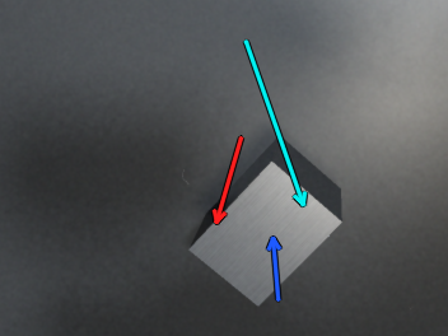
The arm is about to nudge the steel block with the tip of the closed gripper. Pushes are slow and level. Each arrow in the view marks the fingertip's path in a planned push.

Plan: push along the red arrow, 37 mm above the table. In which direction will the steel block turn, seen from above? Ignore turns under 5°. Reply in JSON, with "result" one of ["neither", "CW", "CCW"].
{"result": "CCW"}
